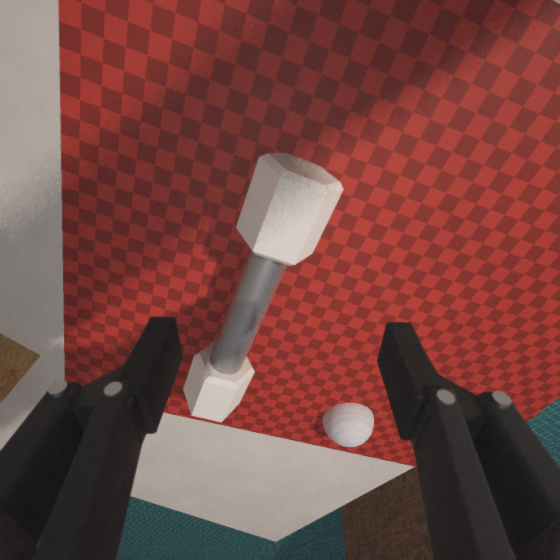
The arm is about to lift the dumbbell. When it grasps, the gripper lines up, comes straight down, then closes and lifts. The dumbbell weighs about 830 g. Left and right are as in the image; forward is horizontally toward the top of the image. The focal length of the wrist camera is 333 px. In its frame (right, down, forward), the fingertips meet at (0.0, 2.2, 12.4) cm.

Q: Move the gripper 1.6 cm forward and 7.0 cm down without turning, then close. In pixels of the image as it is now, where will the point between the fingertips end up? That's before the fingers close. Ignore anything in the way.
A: (281, 223)

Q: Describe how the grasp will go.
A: It slips out of the fingers as they lift.

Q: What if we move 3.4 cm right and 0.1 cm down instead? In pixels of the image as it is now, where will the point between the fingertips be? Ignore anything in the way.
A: (370, 338)

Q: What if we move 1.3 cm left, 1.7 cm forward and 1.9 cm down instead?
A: (247, 274)

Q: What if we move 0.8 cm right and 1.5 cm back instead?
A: (300, 368)

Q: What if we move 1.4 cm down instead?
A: (279, 316)

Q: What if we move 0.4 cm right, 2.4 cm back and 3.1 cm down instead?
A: (289, 331)

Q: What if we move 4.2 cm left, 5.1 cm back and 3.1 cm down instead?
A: (203, 369)

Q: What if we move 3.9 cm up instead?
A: (278, 439)

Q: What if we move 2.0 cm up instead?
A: (279, 384)
